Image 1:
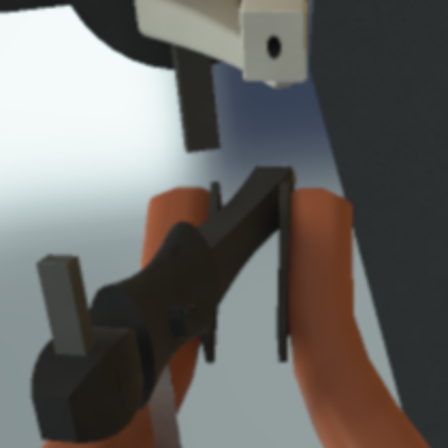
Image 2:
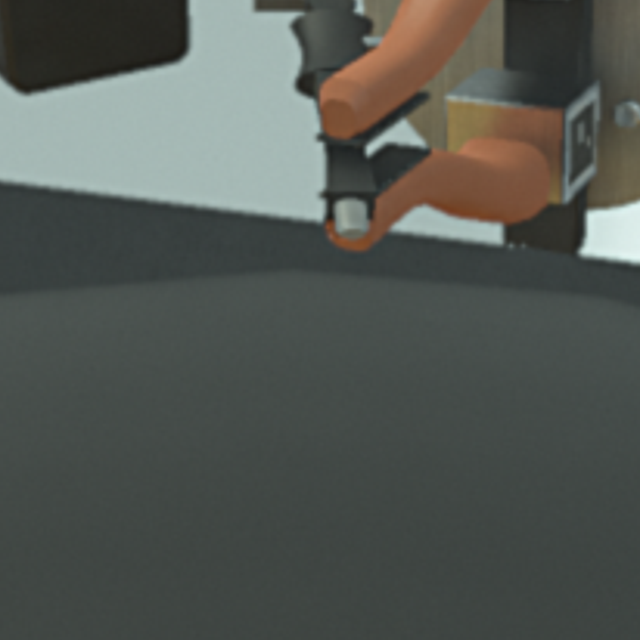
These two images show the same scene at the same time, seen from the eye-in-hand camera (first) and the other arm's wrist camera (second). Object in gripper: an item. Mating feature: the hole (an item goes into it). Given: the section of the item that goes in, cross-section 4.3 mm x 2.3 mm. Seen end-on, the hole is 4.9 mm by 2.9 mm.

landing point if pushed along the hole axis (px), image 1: (297, 15)

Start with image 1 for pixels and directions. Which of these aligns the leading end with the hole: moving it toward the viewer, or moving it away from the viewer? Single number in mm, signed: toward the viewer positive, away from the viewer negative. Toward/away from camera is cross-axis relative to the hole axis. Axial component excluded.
-7

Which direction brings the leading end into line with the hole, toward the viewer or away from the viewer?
away
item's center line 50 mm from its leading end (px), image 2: (332, 27)

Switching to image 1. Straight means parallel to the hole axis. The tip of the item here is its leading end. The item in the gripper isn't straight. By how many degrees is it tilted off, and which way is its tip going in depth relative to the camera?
10°, tip away from the camera
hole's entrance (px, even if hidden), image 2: (330, 442)

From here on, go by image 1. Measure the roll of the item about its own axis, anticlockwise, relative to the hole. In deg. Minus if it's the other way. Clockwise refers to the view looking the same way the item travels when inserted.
6
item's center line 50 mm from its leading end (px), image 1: (124, 347)
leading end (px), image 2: (352, 233)
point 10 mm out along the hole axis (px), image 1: (272, 68)
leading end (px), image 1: (290, 177)
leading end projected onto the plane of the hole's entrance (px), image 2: (269, 479)
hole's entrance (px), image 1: (274, 47)

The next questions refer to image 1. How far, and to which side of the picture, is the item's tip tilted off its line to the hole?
17° to the right

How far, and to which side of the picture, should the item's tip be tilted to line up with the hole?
17° to the left

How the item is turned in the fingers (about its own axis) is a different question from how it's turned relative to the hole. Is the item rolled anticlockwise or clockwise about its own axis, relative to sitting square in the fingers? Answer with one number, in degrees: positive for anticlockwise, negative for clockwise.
4
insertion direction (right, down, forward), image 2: [-0.17, 0.46, -0.87]
